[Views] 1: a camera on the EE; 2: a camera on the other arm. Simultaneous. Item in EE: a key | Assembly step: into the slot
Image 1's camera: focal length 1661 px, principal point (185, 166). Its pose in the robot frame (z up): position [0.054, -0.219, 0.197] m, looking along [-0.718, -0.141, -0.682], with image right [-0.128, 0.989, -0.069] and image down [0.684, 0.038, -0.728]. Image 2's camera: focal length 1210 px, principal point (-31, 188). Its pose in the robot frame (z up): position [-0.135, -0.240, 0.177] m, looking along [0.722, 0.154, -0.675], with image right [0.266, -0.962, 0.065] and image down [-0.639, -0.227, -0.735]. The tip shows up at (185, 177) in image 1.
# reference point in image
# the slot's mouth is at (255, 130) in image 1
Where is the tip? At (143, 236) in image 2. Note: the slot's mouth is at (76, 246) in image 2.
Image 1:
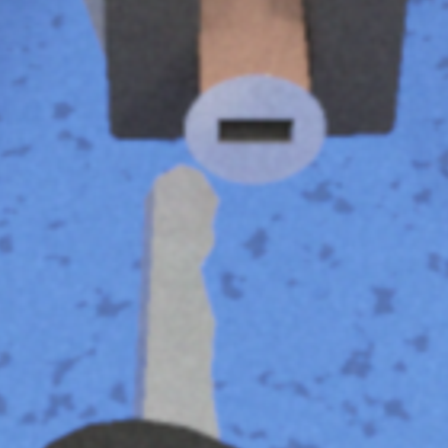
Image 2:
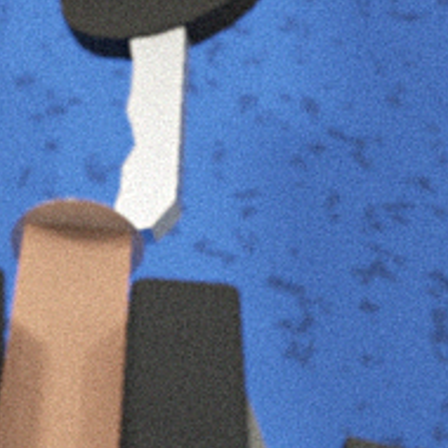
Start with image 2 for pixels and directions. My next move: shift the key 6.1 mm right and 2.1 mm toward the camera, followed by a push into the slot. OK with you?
Not yet. That move goes the wrong way. Twist the key 23° counterclockwise, as seen from its rear end. Move the key 6.1 mm left and 2.1 mm toward the camera. Then slide it straight in.
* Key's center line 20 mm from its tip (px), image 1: (180, 343)
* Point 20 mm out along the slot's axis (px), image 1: (263, 290)
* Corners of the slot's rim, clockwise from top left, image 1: (217, 118), (294, 118), (292, 142), (216, 142)
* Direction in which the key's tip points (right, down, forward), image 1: [0.02, -0.65, 0.76]
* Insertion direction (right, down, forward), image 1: [0.00, -0.65, 0.76]
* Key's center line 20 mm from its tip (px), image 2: (154, 101)
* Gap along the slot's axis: 4.1 mm
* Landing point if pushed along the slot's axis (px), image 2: (142, 267)
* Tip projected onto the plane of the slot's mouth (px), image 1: (185, 147)
